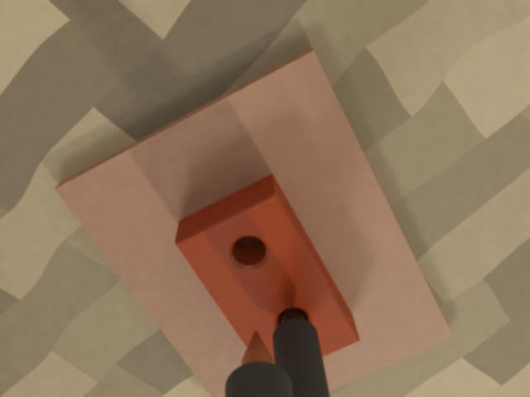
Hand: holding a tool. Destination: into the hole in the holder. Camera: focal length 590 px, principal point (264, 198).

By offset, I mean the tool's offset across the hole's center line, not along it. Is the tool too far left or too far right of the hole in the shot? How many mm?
Right, 1 mm
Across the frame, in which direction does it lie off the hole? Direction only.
right
